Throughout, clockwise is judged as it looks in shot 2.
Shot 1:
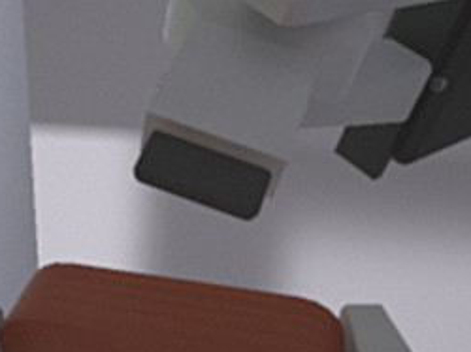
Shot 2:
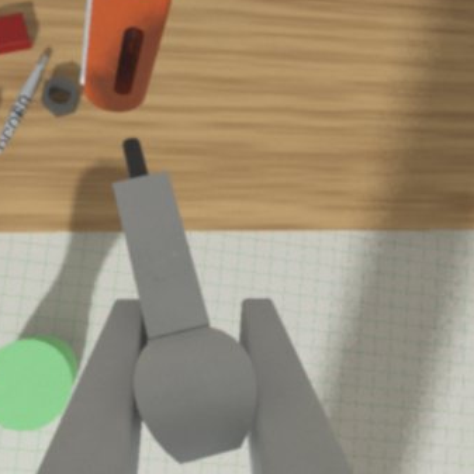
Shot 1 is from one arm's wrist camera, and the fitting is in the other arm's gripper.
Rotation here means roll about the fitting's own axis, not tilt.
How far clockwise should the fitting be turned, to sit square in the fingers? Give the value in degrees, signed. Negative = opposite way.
-1
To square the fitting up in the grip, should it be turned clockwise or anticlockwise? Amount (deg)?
1° anticlockwise
